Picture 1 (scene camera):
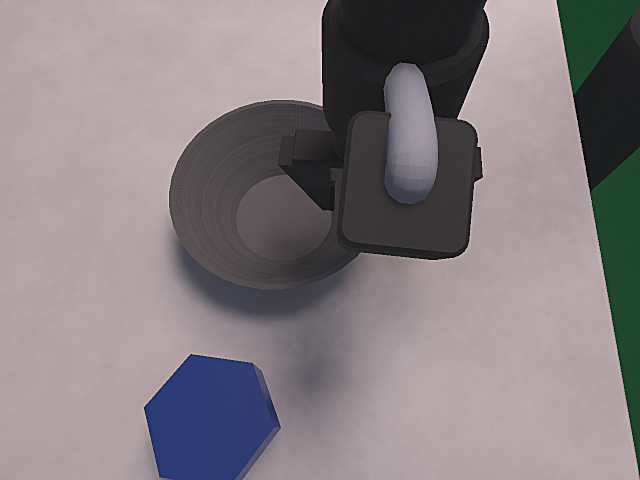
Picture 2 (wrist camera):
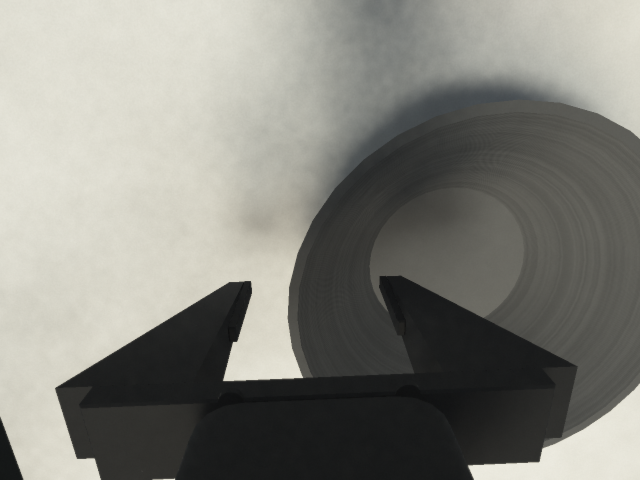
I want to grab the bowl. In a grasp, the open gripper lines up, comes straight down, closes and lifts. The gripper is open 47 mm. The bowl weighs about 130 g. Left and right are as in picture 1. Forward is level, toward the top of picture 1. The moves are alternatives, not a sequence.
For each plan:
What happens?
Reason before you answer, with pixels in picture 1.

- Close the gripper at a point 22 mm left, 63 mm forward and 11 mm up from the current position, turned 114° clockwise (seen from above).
Open fingertips: [319, 147] and [351, 100]
Their height above the table: 53 mm
Way in: clear.
Between the pads: nothing. They close 4 mm short of it.
Answer: The fingers miss it, and close on air.

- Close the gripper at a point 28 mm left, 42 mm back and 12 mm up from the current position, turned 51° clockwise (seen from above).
Open fingertips: [306, 234] and [351, 294]
Their height above the table: 54 mm
Way in: clear.
Between the pads: nothing. They close 4 mm short of it.
Answer: The fingers miss it, and close on air.
